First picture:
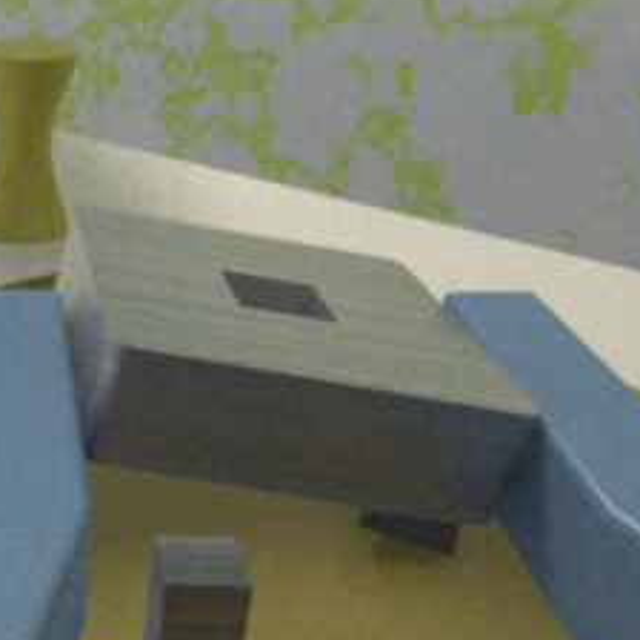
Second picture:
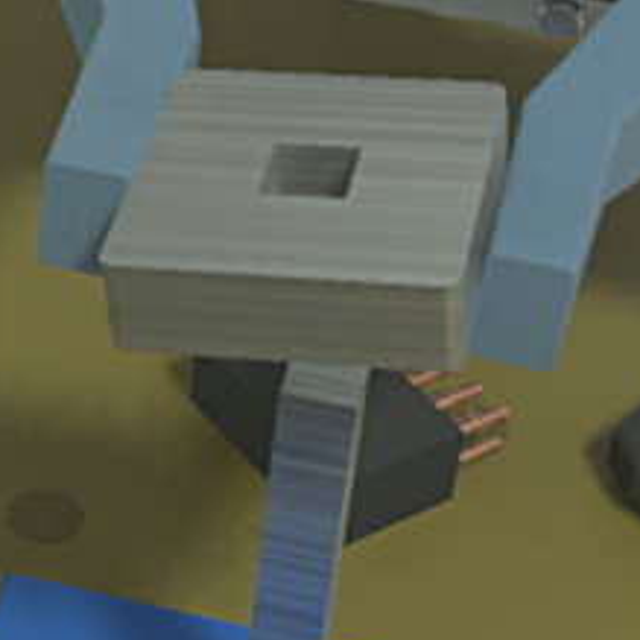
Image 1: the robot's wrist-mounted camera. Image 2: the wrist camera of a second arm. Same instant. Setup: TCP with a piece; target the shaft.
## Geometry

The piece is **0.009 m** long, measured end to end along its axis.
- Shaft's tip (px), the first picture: (202, 560)
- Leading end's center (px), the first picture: (244, 399)
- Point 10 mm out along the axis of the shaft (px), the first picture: (215, 456)
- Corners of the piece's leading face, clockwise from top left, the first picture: (50, 297), (367, 352), (497, 531), (78, 463)
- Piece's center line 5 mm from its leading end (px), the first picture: (262, 342)
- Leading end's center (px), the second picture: (316, 256)
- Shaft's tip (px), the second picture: (326, 376)
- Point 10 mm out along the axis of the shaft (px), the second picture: (338, 290)
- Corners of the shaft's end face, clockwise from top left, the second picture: (296, 344), (371, 360), (357, 408), (279, 392)
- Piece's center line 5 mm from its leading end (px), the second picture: (312, 209)
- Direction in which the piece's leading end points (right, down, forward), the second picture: [0.08, 0.78, 0.62]
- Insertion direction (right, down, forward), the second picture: [-0.08, 0.76, 0.64]
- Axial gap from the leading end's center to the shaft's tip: 14.4 mm
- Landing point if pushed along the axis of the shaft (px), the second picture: (299, 382)
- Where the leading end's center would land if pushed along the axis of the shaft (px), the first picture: (223, 549)
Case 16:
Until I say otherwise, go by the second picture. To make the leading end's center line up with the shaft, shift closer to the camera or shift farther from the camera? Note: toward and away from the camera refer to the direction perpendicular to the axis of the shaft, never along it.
Farther
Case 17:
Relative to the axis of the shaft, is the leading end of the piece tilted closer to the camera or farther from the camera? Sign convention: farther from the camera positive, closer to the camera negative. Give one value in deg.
-1
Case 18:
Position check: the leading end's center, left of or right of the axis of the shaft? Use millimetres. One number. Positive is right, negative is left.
-2.3
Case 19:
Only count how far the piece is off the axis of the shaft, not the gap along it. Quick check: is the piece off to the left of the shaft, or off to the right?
It's off to the left.
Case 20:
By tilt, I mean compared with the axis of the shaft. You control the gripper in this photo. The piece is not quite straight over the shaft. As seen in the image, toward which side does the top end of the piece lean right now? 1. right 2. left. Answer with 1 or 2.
2
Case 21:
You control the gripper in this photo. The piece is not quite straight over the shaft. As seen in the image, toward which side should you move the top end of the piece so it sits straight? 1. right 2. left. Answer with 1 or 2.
1
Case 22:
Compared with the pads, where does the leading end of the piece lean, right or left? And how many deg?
10° right
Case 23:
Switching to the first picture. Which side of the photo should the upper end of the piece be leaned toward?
The left.
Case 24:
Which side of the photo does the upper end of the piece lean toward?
The right.
